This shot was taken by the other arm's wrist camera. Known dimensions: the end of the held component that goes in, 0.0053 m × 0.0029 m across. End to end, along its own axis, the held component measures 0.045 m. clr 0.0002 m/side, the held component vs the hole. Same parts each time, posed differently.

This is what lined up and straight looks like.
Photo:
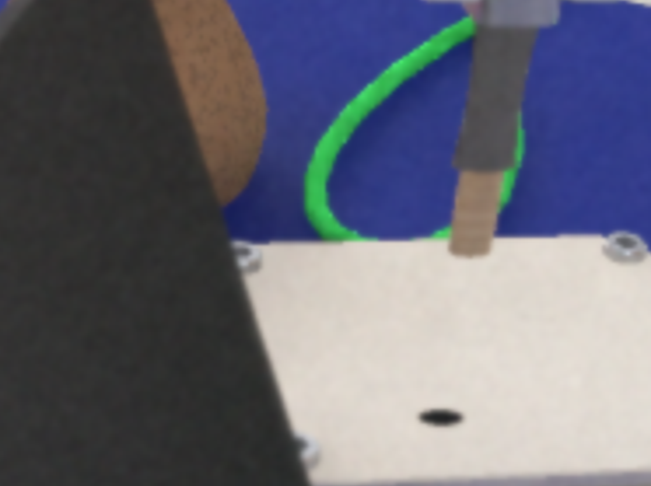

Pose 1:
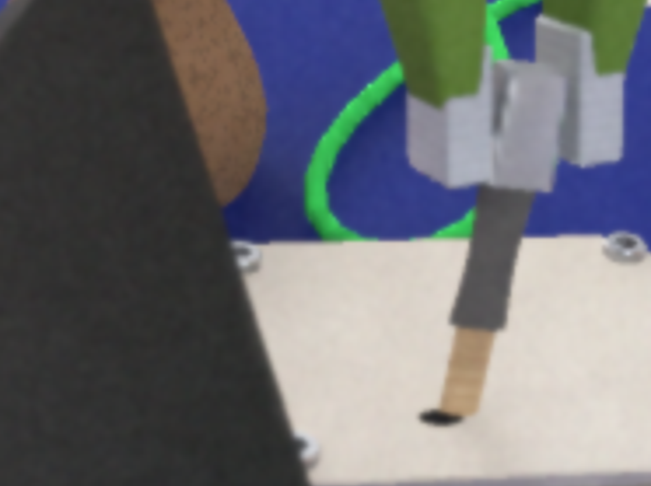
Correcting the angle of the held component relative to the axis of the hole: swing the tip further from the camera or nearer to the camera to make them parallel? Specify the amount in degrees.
Further, 15°
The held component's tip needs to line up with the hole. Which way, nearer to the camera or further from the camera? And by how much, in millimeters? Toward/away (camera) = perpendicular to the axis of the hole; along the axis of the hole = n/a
Nearer, 1.2 mm
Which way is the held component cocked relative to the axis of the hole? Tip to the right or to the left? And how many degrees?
Left, 2°
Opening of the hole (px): (441, 417)
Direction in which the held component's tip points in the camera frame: [-0.15, 0.91, 0.38]
